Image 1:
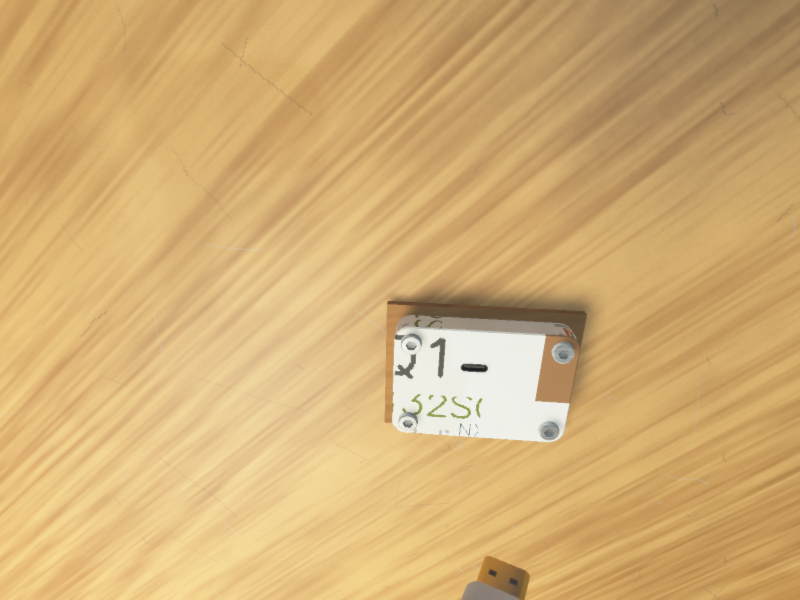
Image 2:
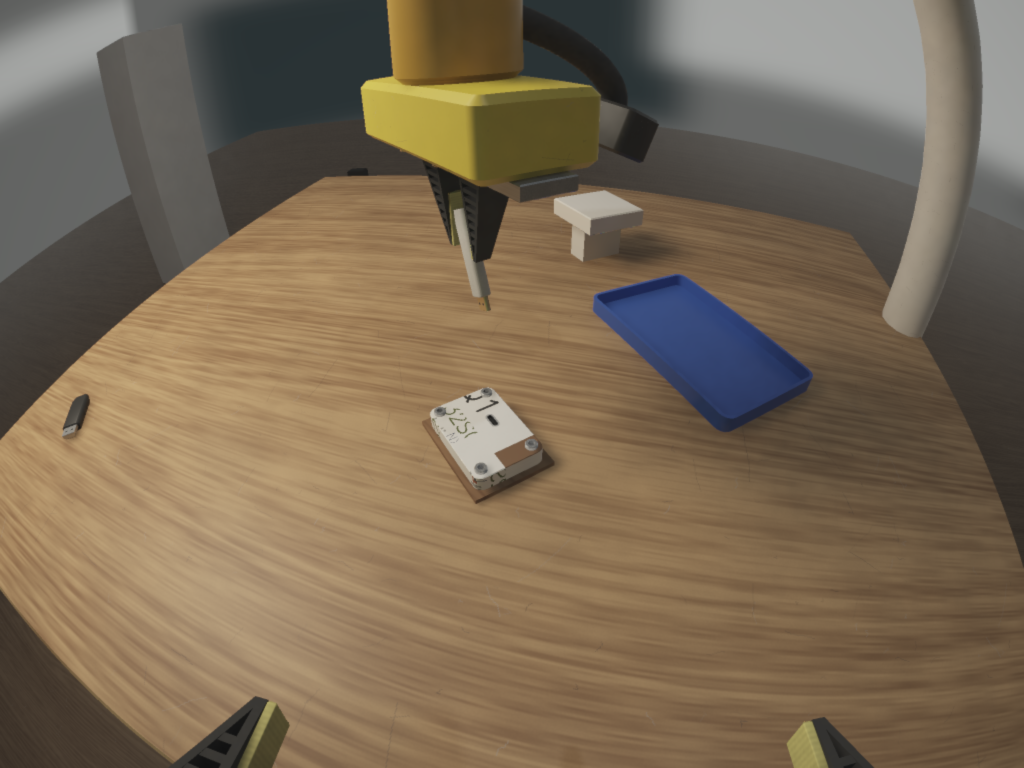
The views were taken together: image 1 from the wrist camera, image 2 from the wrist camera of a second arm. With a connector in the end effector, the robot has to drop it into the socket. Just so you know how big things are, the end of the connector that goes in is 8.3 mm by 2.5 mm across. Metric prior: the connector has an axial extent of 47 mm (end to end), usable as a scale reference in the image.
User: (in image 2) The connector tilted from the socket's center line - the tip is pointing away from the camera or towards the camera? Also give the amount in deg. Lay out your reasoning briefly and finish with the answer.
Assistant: If it were straight, the connector would be seen about 58° from end-on
It's seen about 78° from end-on
Its back end leans 78 - 58 = 20° away from the camera, so its tip points towards the camera
Answer: towards, 20°
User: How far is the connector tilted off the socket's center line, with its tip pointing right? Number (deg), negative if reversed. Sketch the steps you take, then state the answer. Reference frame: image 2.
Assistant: Tip at (485, 310)
30 mm back along its center line: (470, 245)
If it were straight, that would be at (481, 250)
The difference has a component of 11.7 px left
At about 2.33 px/mm, that's 11.7 / 2.33 = 5.0 mm
Its back end leans asin(5.0 / 30) = 10° that way, so its tip points right
Answer: 10
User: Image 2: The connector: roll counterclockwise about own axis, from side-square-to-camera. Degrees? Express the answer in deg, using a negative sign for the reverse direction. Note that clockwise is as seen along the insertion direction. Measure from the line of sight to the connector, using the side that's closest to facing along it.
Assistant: 24
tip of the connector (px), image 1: (506, 566)
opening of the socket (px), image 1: (474, 367)
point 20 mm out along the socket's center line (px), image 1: (480, 403)
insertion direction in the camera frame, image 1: [0.07, -0.37, 0.93]
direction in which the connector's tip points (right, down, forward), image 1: [0.43, -0.32, 0.84]
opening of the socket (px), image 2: (492, 420)
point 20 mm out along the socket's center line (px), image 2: (490, 393)
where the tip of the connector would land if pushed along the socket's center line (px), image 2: (492, 420)
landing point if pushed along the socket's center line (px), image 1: (474, 367)
